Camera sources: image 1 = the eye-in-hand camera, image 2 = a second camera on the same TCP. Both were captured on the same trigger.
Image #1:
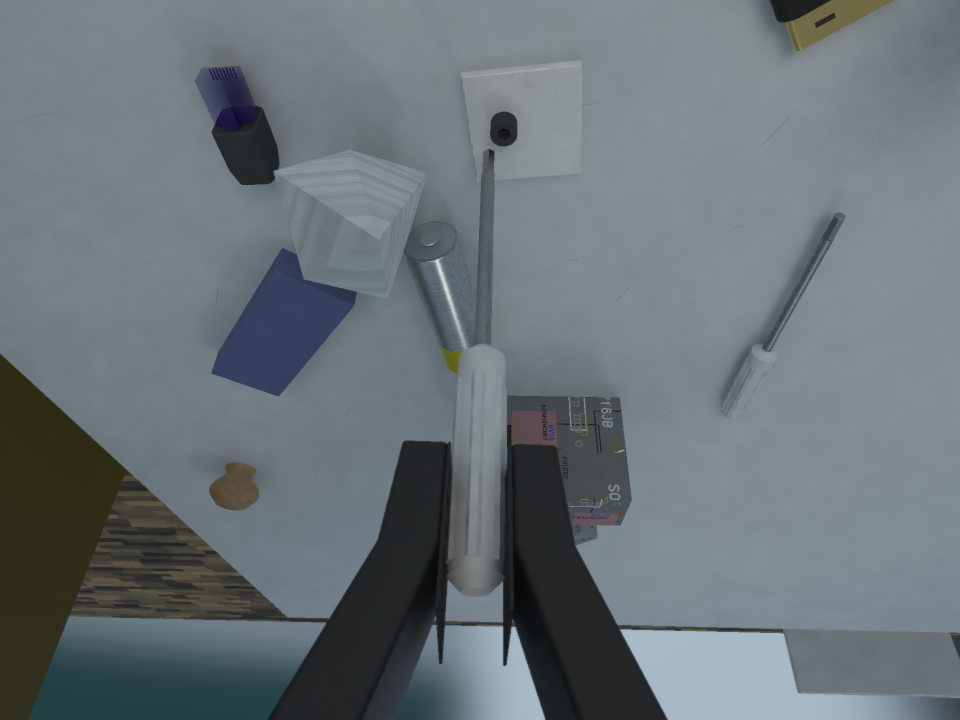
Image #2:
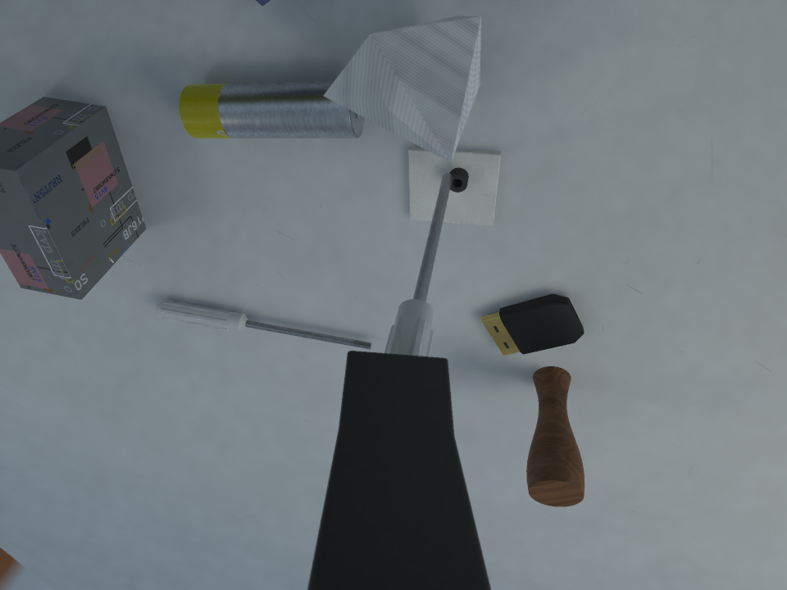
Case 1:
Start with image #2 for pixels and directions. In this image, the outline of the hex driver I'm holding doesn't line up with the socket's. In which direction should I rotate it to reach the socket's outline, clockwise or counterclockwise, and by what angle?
Counterclockwise, 8°.
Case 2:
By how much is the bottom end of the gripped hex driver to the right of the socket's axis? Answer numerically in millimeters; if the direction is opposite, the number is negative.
-4.5
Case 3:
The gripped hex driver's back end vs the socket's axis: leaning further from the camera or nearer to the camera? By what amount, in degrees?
0°
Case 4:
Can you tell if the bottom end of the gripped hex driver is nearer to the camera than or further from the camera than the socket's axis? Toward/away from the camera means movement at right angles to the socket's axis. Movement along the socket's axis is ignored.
nearer
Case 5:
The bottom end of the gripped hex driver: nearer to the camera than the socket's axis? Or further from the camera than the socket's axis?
nearer
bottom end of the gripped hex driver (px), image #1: [488, 153]
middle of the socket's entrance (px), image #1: [503, 134]
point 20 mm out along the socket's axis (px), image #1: [503, 176]
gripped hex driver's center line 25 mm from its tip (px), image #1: [487, 208]
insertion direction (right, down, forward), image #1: [0.03, -0.81, 0.59]
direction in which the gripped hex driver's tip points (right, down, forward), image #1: [0.03, -0.81, 0.59]
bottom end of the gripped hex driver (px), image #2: [447, 176]
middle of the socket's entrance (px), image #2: [457, 183]
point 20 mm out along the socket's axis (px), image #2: [452, 210]
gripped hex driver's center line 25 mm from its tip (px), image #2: [439, 211]
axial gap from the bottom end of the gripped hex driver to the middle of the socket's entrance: 3.5 mm
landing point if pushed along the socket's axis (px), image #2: [448, 172]
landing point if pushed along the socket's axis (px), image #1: [489, 146]
